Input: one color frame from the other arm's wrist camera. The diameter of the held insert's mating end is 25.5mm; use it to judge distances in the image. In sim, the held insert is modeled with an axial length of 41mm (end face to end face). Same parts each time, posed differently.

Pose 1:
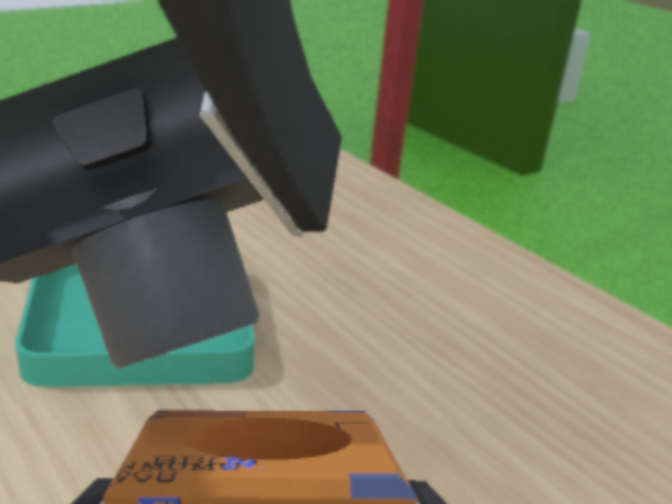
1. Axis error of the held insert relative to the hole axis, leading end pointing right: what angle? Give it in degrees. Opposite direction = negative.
18
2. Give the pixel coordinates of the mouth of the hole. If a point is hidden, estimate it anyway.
[267, 437]
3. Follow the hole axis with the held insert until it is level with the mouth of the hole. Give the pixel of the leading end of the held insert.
[189, 422]
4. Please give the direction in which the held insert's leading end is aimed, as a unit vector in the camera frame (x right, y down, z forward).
[0.31, 0.94, 0.13]
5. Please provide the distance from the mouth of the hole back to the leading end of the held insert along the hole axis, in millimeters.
13.0

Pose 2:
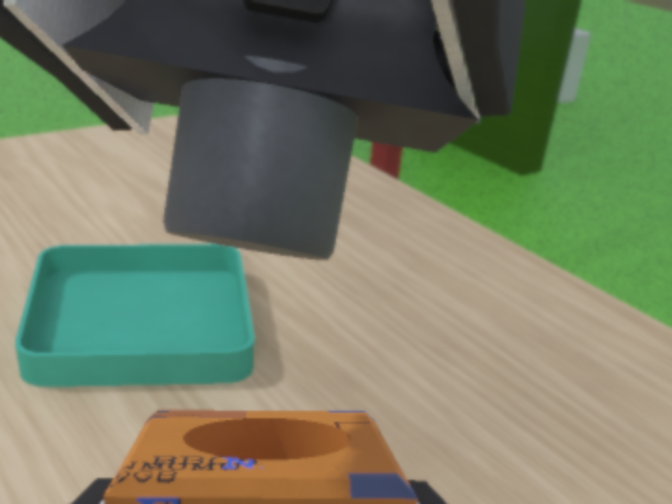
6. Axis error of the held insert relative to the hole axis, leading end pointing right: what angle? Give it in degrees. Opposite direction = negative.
-9
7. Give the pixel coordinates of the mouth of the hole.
[267, 437]
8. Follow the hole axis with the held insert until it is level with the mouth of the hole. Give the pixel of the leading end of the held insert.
[247, 438]
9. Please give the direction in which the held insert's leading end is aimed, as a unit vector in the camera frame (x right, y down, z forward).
[-0.17, 0.97, 0.18]
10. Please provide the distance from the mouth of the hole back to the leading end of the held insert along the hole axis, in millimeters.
29.2

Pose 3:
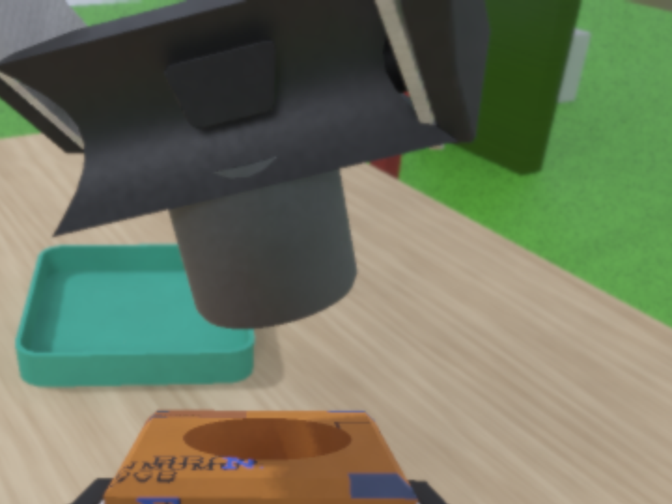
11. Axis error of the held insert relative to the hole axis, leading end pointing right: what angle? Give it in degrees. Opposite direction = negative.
13
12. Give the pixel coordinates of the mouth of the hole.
[267, 437]
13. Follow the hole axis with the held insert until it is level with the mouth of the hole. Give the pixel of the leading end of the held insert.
[275, 430]
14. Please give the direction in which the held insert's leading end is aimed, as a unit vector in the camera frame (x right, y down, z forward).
[0.22, 0.83, 0.52]
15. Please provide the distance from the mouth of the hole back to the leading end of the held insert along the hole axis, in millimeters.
21.9

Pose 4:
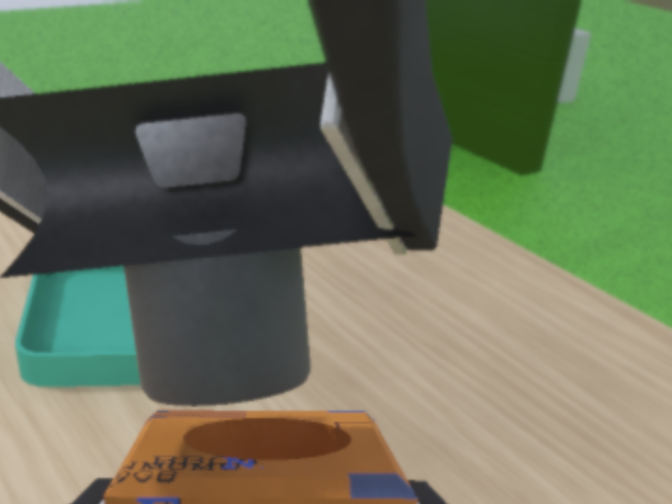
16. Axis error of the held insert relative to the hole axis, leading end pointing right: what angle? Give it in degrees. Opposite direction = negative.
6
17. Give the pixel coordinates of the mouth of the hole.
[267, 437]
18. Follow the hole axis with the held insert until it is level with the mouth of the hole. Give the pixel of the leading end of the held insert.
[227, 443]
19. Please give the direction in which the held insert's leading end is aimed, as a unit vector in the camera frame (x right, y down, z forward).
[0.10, 0.95, 0.30]
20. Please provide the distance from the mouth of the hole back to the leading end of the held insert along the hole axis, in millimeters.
9.1

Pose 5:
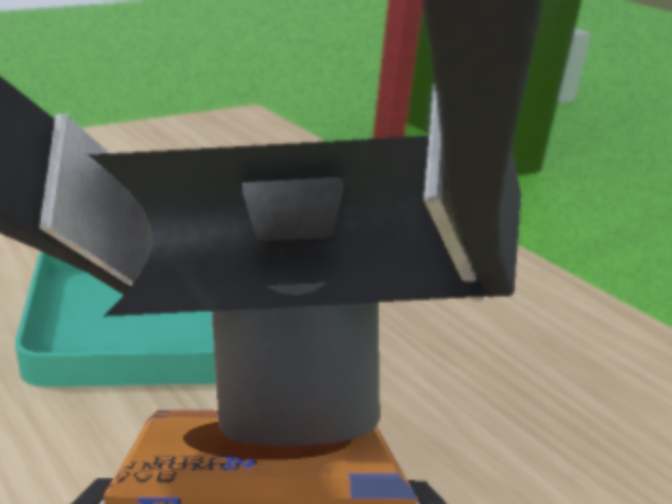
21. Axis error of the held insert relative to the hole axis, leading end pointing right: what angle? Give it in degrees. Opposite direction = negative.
3
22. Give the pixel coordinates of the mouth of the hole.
[267, 437]
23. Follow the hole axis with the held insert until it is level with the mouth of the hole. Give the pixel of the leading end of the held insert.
[299, 434]
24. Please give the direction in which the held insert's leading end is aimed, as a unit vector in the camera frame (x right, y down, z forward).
[0.05, 0.97, 0.24]
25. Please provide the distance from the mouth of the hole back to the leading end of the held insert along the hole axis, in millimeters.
1.2

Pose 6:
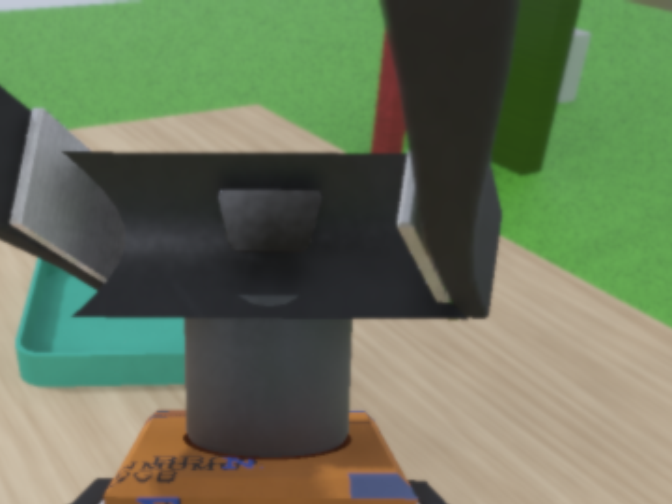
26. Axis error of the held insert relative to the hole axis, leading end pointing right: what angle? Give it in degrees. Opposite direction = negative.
0
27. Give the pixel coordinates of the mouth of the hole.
[267, 437]
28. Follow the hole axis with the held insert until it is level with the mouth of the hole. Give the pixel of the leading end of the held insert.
[267, 437]
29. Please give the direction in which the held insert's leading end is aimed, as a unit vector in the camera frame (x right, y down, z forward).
[0.00, 0.96, 0.26]
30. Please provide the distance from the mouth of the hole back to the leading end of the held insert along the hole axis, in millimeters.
0.1

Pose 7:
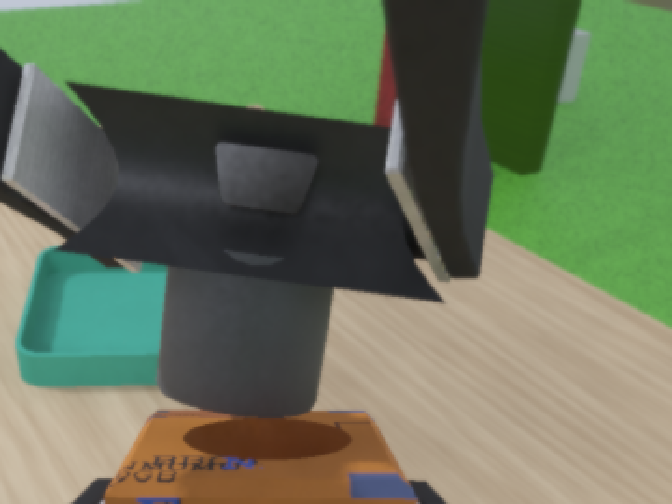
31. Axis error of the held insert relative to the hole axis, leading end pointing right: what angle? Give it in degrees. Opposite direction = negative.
-7
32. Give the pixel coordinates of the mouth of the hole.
[267, 437]
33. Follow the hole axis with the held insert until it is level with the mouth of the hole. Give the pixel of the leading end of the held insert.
[236, 433]
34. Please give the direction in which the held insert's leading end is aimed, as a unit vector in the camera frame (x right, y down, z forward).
[-0.13, 0.95, 0.28]
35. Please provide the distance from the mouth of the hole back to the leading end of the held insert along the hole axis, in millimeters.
6.0

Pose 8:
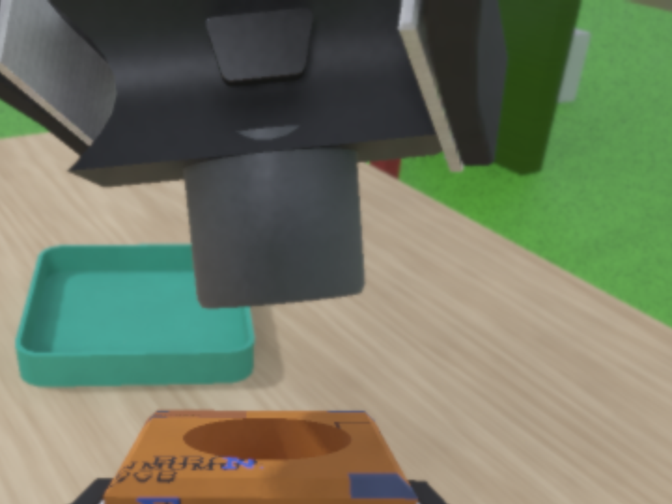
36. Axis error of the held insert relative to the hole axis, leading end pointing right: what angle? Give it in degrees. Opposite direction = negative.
6
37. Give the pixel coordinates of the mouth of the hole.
[267, 437]
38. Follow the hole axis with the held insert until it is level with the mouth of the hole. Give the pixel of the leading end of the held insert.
[279, 435]
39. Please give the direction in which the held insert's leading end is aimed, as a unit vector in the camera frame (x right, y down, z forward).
[0.09, 0.97, 0.22]
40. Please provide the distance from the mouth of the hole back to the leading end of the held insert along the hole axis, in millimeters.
21.3
